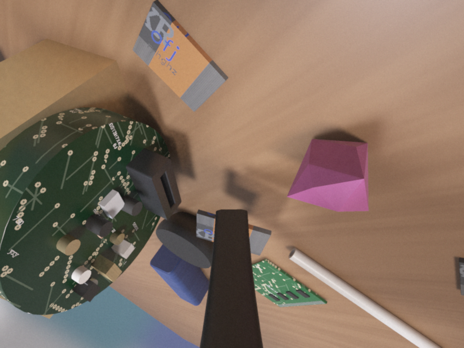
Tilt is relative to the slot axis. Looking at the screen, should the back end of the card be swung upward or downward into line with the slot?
downward

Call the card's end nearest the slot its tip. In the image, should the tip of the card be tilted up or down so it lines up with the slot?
up

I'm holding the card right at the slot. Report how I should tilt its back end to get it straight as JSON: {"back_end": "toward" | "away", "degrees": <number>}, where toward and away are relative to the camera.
{"back_end": "toward", "degrees": 12}

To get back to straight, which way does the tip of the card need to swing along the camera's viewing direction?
Away from the camera

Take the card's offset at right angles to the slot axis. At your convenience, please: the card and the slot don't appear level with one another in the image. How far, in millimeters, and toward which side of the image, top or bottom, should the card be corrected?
Toward the top, 7.6 mm

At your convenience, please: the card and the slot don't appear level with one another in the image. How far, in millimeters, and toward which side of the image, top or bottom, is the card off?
Toward the bottom, 7.6 mm

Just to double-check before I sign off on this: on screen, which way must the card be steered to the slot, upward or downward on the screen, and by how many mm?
Upward, 7.6 mm

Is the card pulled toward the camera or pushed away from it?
pushed
